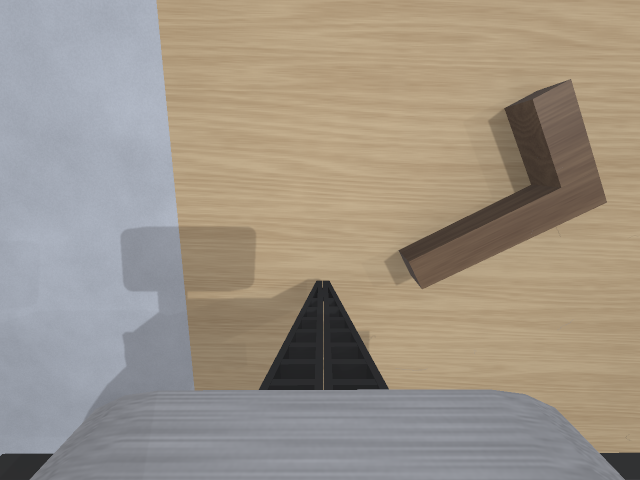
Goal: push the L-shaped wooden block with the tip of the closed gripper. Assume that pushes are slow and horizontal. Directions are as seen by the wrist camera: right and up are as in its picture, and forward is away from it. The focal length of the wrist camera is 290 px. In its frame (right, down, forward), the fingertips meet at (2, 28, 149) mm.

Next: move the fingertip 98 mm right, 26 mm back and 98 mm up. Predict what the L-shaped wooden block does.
It slides, and turns clockwise by about 15° (seen from above).
